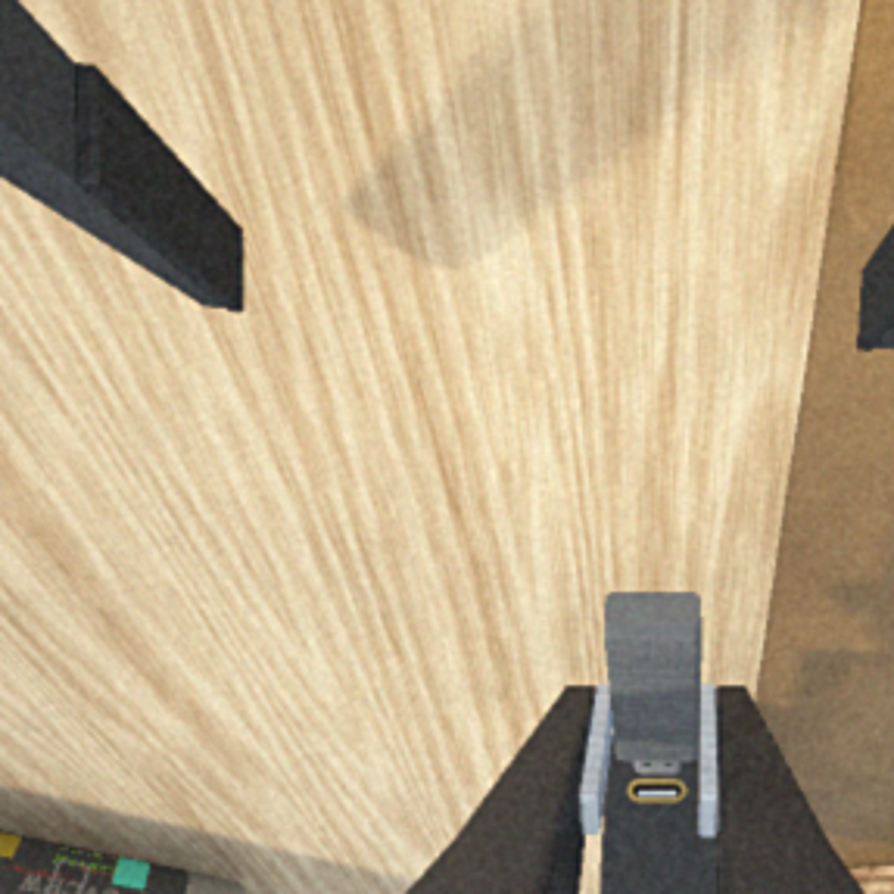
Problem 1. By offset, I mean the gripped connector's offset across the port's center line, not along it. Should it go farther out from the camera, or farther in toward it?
Farther in toward the camera, 3.7 mm.
